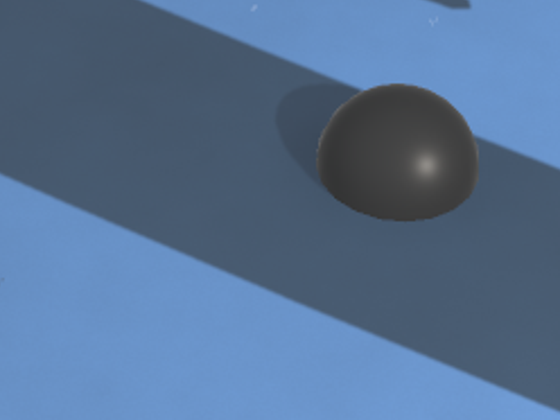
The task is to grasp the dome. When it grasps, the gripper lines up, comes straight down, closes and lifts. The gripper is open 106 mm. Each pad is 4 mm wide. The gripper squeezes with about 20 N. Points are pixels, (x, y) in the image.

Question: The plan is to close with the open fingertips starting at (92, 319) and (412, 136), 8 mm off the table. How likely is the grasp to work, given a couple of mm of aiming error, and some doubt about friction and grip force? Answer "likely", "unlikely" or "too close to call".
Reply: unlikely
